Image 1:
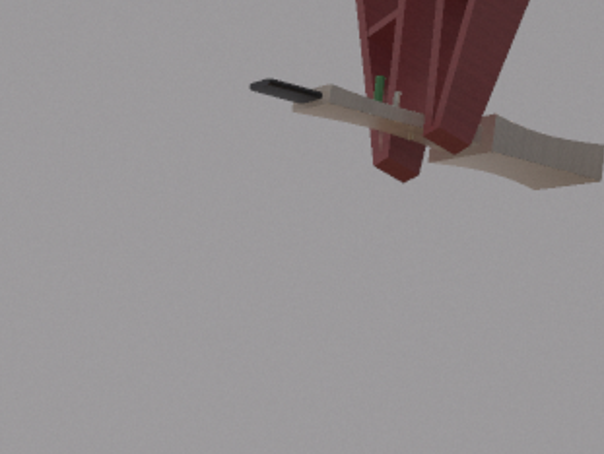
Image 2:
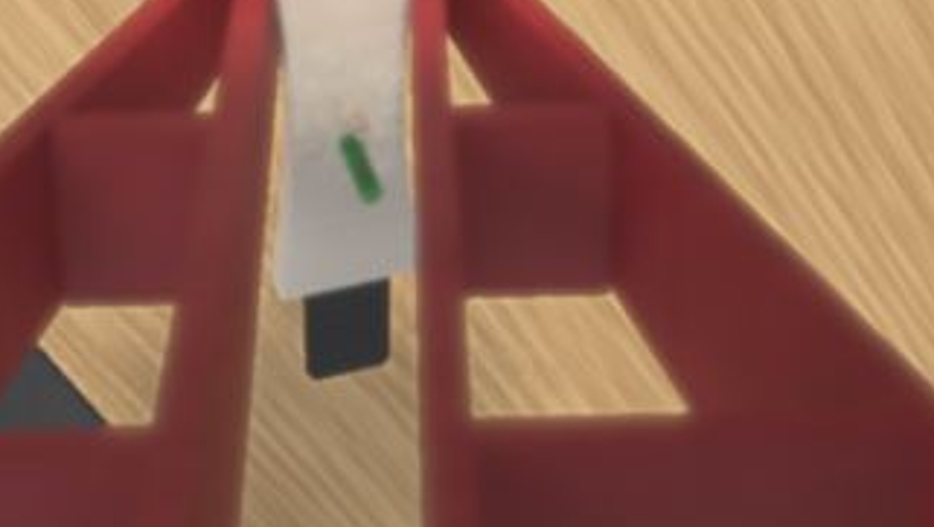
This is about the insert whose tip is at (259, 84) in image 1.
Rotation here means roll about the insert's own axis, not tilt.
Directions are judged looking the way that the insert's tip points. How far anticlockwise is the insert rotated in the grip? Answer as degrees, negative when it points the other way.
17
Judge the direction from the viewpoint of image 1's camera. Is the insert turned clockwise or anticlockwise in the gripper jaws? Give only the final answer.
Clockwise
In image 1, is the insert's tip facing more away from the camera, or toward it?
Toward
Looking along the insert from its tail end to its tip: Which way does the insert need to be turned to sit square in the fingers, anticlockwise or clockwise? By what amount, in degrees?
Clockwise, 17°
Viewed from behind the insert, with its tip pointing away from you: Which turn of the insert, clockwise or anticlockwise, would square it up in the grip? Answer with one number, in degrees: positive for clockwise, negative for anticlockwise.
17
